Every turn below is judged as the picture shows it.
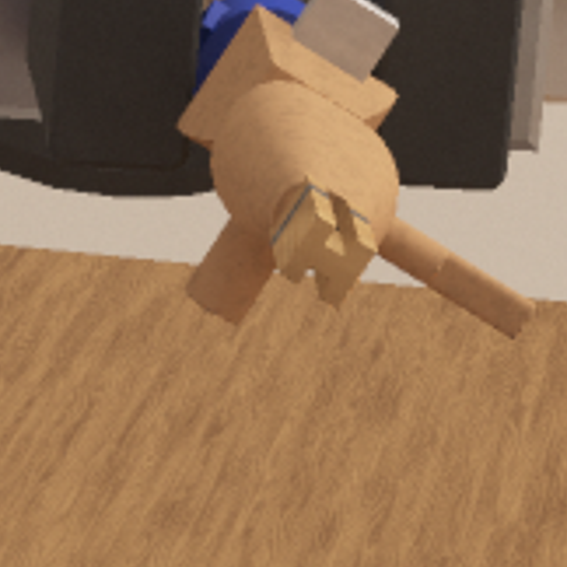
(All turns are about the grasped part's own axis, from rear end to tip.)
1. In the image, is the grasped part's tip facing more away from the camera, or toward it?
Toward
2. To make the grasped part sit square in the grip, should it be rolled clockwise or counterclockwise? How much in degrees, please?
28° counterclockwise
